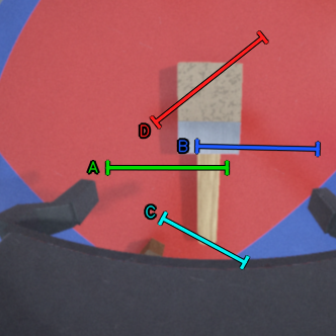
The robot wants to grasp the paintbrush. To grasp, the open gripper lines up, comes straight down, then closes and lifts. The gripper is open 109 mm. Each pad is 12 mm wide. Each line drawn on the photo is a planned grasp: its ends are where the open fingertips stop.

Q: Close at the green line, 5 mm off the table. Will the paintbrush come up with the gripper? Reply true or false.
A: true
